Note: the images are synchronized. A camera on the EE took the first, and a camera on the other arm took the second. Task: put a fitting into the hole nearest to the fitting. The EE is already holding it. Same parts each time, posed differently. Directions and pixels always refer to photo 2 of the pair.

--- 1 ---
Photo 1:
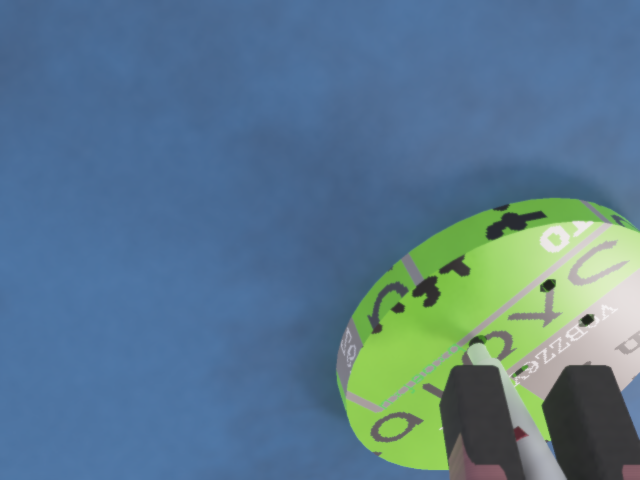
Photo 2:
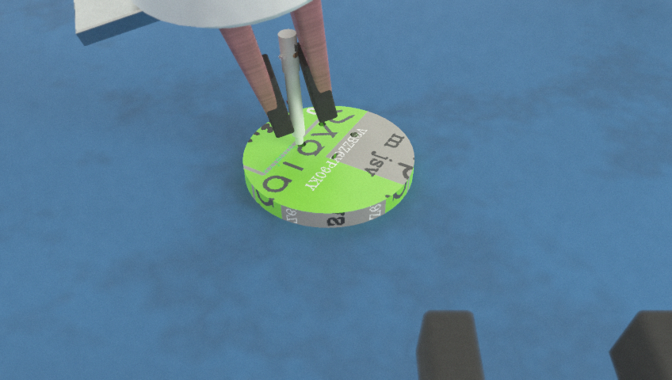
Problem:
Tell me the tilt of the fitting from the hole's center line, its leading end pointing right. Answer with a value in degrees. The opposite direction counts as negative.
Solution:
2
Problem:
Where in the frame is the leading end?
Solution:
(299, 142)

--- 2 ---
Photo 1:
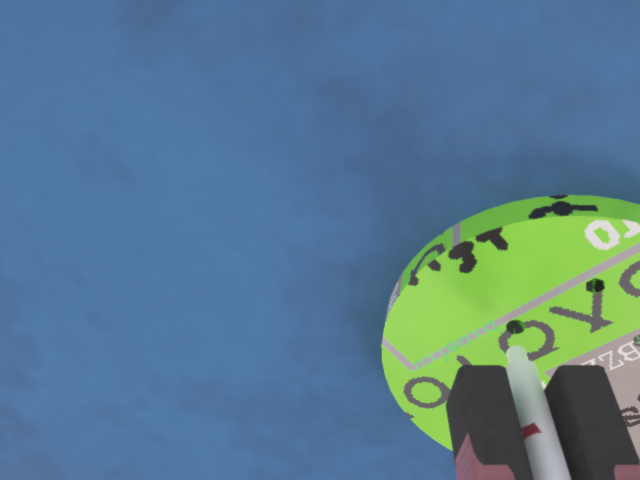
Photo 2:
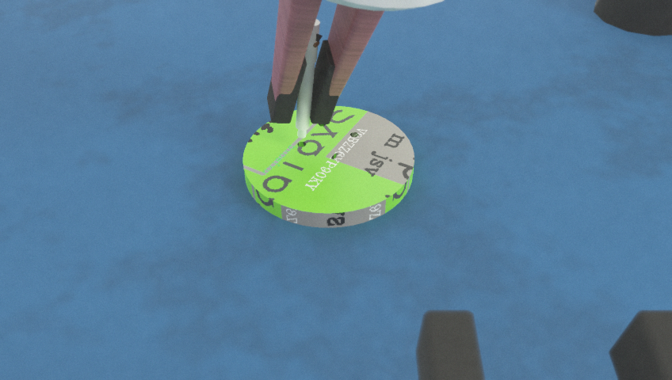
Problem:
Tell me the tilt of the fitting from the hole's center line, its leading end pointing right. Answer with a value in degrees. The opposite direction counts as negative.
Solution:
-6
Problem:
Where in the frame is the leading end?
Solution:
(301, 135)

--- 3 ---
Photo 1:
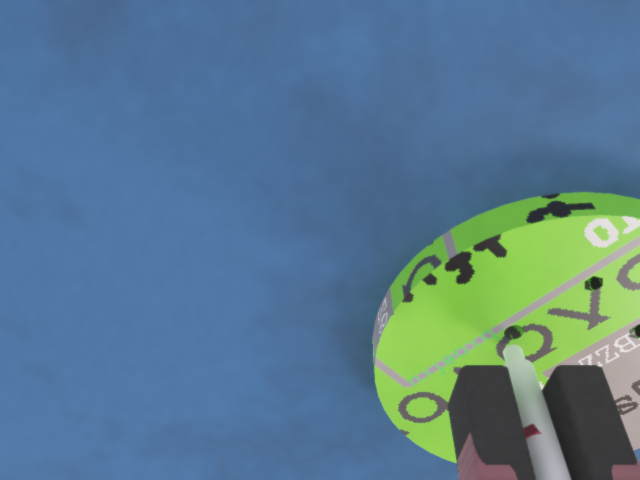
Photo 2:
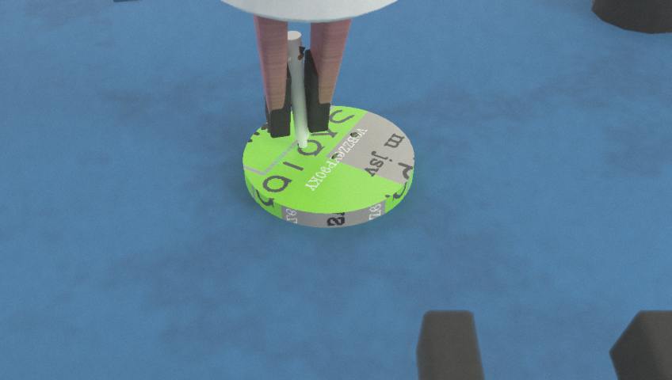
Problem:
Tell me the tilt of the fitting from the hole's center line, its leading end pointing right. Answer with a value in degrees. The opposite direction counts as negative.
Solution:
2
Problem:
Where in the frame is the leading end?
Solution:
(303, 145)

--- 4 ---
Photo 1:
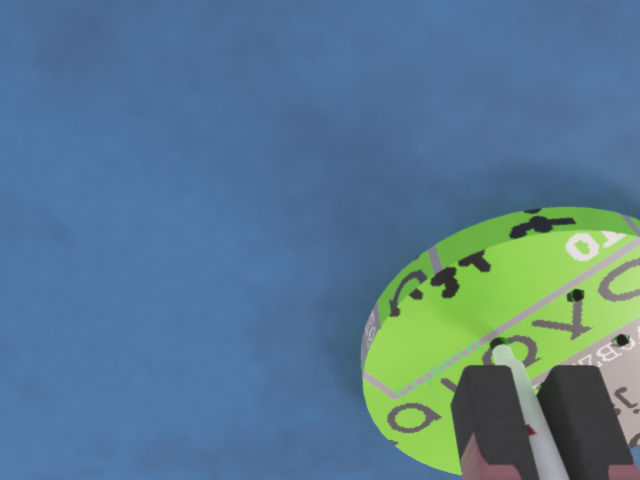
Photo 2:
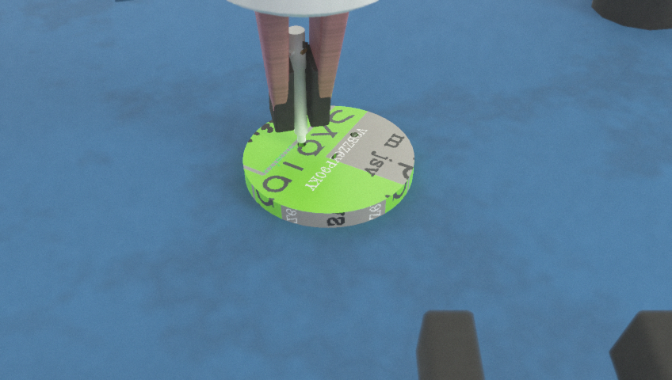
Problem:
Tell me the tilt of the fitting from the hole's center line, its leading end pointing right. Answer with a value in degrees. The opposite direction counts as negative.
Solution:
0
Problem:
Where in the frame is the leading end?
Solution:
(301, 140)

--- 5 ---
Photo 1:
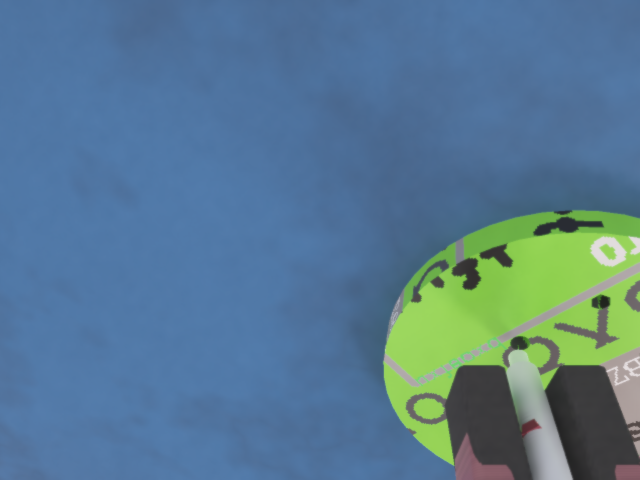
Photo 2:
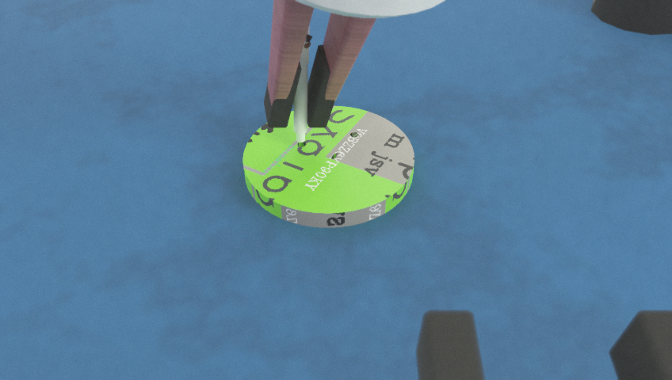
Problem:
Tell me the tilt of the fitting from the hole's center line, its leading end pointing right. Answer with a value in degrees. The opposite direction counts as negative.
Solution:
-3
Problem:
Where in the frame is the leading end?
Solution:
(300, 140)

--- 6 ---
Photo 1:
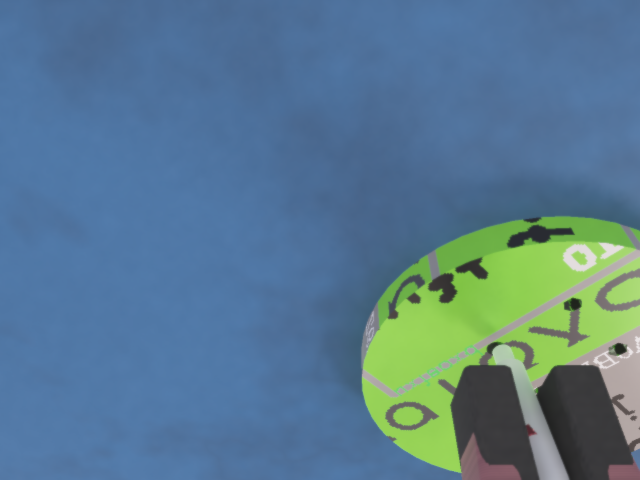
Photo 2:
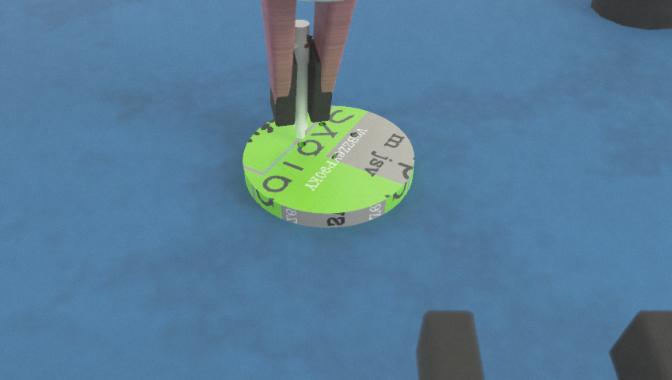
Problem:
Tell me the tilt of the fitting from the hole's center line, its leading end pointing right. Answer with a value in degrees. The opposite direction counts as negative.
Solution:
-2
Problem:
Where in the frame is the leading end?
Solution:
(300, 136)
